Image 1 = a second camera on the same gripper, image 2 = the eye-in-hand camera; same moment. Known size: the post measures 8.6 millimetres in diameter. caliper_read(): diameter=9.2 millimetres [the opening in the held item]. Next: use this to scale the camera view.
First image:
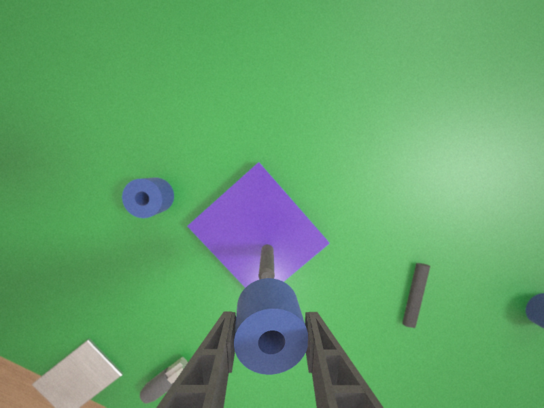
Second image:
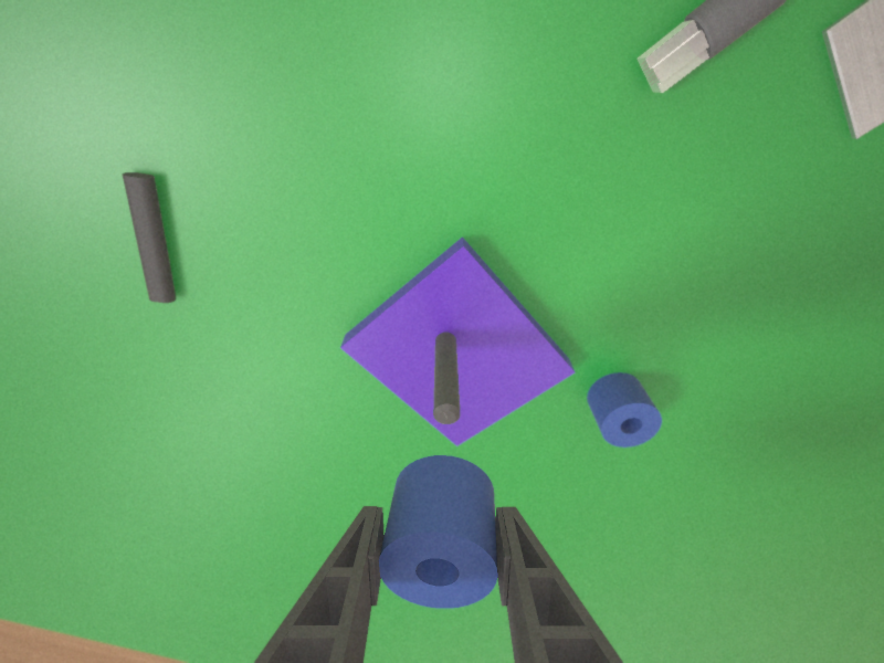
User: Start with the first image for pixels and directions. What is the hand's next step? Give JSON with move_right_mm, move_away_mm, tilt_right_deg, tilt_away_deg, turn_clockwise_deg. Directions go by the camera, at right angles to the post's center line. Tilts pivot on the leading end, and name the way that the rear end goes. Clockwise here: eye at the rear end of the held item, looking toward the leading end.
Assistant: {"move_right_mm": -0.9, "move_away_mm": -0.5, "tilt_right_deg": -4, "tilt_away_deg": -3, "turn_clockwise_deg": 0}

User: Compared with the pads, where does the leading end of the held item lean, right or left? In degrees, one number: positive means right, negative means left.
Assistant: -4

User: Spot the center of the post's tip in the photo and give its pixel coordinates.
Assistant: (266, 276)

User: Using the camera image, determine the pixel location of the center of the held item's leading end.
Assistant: (267, 305)

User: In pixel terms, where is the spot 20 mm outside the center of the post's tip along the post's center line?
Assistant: (265, 295)

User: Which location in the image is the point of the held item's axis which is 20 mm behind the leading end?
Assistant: (271, 339)

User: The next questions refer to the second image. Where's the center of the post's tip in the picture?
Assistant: (446, 417)

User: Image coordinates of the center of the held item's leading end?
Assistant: (444, 491)

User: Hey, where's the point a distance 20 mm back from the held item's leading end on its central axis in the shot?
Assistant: (437, 565)

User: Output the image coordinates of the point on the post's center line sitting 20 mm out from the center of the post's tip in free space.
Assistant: (447, 467)

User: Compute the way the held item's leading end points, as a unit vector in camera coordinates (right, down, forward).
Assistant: [0.07, -0.46, 0.89]

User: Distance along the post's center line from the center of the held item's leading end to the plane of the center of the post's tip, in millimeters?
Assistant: 28.4 mm

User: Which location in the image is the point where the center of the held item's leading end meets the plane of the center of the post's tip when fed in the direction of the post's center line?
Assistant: (444, 416)

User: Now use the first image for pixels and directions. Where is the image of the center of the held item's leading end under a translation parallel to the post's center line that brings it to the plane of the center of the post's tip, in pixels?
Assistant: (268, 277)
